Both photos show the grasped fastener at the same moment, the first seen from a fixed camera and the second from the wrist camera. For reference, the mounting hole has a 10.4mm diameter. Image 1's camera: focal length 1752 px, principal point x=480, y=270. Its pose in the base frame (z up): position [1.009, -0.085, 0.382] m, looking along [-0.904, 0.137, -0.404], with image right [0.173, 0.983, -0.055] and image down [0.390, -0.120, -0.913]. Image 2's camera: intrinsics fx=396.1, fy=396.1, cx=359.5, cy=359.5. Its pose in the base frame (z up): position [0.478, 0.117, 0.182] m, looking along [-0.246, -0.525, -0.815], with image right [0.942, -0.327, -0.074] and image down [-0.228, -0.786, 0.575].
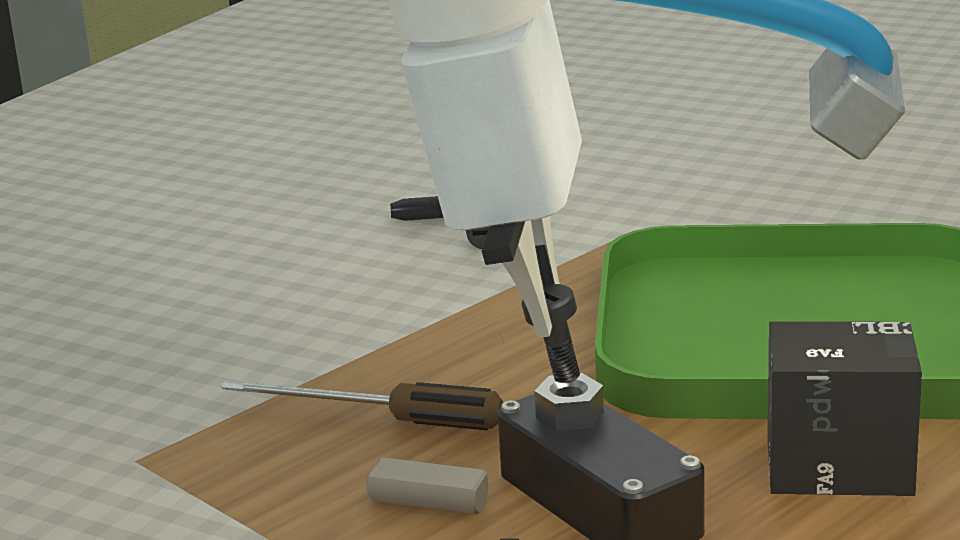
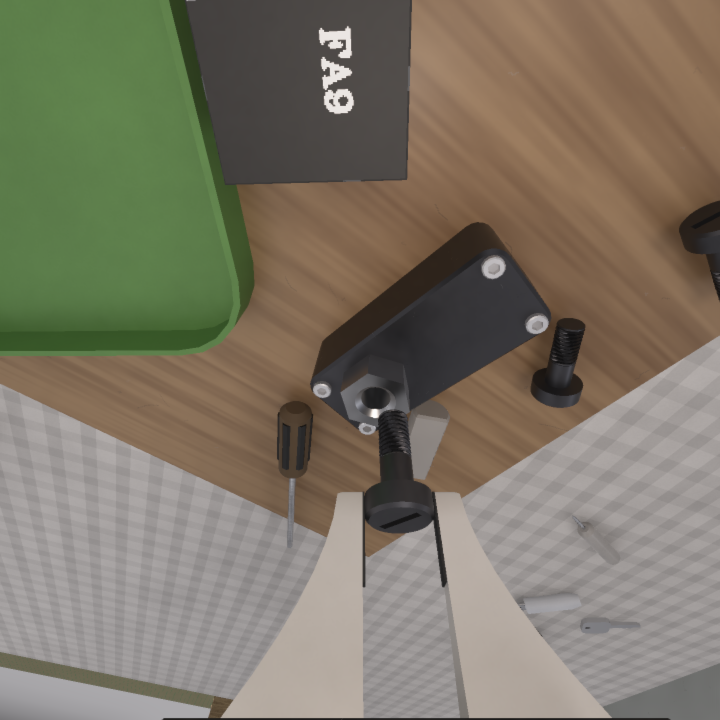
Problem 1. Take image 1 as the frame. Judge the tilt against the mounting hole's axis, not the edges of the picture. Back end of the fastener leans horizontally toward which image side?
Left

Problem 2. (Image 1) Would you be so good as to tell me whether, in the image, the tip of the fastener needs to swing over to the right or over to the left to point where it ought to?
It needs to swing 10.4° over to the left.

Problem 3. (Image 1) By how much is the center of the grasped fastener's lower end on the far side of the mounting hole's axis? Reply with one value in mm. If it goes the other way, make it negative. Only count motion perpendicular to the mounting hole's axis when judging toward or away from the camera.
-6.0

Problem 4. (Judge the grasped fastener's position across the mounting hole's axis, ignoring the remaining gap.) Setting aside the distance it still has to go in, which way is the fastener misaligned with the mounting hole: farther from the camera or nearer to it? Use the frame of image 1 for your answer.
Nearer

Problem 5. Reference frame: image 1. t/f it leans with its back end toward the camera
true

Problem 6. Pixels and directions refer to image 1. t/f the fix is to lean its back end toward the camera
false
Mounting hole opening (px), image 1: x=568, y=388
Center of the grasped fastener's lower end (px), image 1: x=567, y=376
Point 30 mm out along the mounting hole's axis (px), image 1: x=565, y=314
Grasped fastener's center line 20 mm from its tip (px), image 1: x=555, y=330
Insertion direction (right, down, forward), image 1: [0.06, 0.91, 0.40]
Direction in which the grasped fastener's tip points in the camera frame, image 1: [0.24, 0.87, 0.43]
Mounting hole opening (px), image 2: x=375, y=402
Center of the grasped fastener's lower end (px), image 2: x=392, y=417
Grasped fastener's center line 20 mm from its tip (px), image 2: x=396, y=472
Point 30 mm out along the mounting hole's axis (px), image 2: x=371, y=471
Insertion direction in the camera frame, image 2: [0.07, -0.58, 0.81]
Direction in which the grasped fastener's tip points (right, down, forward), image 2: [0.00, -0.71, 0.71]
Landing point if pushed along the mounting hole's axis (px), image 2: x=392, y=402
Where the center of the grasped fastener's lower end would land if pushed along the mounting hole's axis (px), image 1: x=568, y=395

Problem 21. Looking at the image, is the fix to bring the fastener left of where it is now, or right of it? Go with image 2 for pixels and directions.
The fix is to bring it left.

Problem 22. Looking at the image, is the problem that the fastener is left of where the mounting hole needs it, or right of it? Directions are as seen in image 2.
It's right of it.
